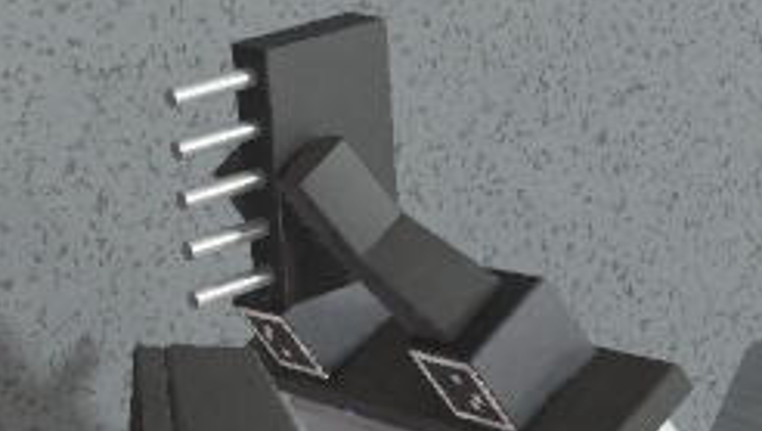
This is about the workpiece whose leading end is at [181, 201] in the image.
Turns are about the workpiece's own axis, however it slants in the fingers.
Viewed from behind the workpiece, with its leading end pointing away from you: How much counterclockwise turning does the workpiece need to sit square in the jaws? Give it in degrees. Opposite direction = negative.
-7
